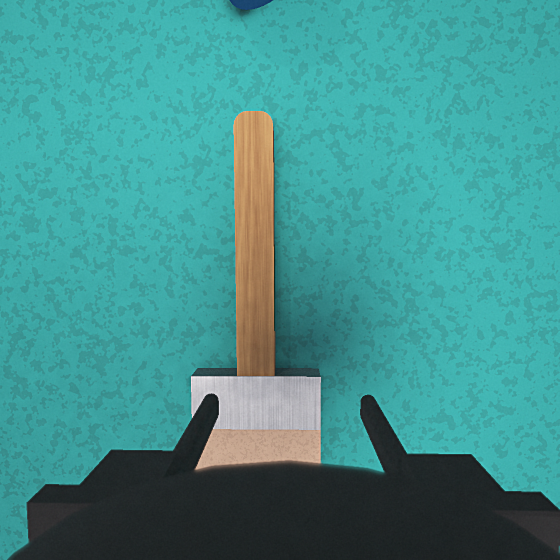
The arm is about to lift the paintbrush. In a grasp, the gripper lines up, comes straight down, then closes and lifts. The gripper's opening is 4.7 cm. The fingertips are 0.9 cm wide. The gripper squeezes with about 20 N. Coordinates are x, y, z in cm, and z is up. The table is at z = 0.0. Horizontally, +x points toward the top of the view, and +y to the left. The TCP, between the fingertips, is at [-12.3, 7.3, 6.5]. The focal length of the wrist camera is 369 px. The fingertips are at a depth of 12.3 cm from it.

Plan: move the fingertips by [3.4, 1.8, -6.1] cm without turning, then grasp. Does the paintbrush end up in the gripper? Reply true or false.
true

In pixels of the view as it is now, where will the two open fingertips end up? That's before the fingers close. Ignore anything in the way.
[204, 288] and [300, 288]

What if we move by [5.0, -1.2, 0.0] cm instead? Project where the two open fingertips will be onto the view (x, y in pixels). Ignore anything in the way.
[254, 258] and [400, 258]

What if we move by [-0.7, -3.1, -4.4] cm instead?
[306, 382] and [411, 383]
